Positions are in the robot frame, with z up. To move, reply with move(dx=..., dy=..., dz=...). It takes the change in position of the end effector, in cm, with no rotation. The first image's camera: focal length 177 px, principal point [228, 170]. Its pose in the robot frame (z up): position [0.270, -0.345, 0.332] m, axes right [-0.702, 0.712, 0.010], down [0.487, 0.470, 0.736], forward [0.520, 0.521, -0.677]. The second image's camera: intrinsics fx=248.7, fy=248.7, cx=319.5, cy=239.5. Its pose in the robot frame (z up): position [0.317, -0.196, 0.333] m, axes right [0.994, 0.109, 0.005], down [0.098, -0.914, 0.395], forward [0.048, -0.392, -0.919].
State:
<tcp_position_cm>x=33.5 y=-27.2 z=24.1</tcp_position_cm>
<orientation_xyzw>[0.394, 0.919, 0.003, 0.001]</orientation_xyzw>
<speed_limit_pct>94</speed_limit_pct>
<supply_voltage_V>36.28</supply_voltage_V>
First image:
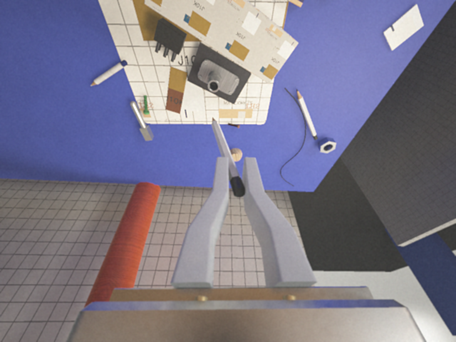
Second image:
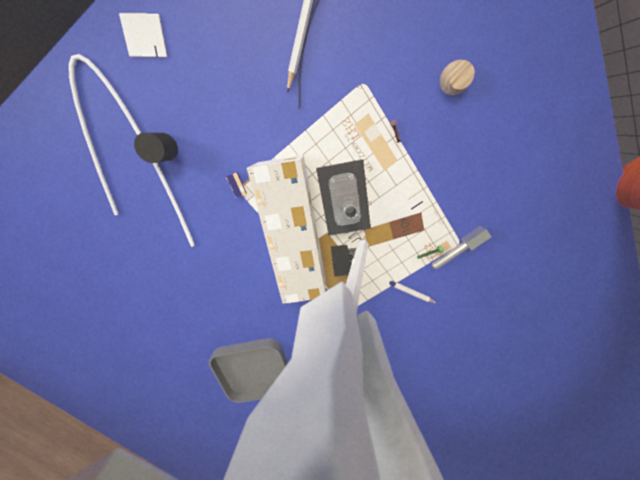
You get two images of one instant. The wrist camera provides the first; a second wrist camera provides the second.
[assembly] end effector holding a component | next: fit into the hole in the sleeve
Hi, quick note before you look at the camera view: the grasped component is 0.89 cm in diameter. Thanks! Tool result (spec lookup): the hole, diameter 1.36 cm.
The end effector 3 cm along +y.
move(dx=0.0, dy=3.0, dz=0.0)
